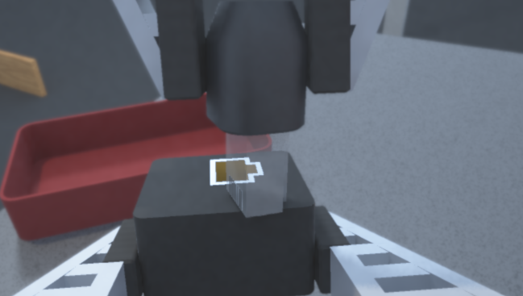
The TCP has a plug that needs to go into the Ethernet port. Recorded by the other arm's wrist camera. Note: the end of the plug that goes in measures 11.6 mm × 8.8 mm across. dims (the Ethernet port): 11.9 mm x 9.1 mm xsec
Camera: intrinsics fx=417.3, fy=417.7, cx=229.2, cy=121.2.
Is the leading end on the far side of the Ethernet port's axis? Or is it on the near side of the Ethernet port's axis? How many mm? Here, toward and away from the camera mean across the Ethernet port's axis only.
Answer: near side, 15.9 mm
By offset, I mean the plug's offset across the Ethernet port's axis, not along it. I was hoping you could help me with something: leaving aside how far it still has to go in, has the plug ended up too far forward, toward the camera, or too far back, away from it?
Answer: forward
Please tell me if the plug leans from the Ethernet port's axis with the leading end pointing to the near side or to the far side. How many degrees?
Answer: 0°
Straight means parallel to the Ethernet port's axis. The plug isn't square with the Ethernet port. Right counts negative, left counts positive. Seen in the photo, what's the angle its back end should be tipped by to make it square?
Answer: 3°
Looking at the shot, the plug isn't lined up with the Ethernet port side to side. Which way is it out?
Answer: Right
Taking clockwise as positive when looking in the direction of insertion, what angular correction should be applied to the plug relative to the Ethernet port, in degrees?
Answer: 14°
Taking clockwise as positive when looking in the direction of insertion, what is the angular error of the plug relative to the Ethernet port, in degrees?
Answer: -14°
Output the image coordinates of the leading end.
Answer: (252, 200)
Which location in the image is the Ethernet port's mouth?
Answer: (231, 170)
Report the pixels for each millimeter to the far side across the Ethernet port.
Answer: 1.8
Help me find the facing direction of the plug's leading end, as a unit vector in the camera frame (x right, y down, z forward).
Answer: [0.00, 0.96, 0.27]
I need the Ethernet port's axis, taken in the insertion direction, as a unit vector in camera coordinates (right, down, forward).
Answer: [0.05, 0.96, 0.27]
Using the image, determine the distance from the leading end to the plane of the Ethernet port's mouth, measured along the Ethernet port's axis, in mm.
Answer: 0.5 mm
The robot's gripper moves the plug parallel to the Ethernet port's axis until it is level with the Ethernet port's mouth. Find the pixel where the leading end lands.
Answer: (252, 203)
